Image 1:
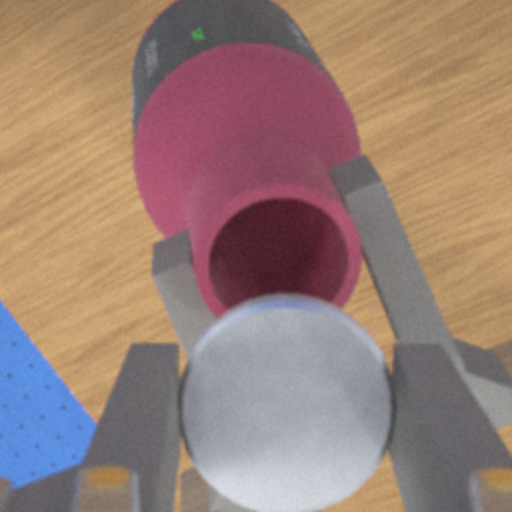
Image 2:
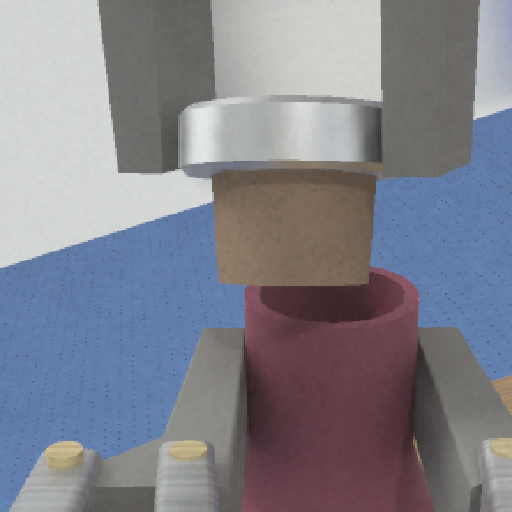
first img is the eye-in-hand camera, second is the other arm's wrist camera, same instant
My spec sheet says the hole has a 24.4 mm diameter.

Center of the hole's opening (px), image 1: [278, 264]
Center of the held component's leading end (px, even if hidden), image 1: [285, 377]
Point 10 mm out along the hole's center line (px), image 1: [286, 288]
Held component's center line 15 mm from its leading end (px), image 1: [285, 396]
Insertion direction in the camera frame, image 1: [-0.09, -0.46, 0.89]
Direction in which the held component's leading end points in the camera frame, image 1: [0.04, -0.16, 0.99]
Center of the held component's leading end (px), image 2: [293, 282]
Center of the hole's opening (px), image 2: [331, 292]
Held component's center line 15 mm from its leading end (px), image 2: [294, 180]
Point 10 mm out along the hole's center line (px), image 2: [332, 235]
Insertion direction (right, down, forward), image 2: [0.00, 0.92, 0.40]
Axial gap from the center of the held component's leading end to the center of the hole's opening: 8.4 mm
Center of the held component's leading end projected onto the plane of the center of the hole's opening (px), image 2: [293, 334]
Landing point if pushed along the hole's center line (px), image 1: [279, 354]
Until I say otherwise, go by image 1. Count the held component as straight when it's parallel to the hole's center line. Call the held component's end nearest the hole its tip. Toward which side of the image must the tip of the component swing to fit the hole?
Left
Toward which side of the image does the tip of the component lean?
Right
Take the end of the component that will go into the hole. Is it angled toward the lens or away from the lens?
Away from the lens
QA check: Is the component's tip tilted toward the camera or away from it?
The tip is tilted 19° away from the camera.
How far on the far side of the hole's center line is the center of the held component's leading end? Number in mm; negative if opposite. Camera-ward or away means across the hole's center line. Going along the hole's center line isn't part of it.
17.2
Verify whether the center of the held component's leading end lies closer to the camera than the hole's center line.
No
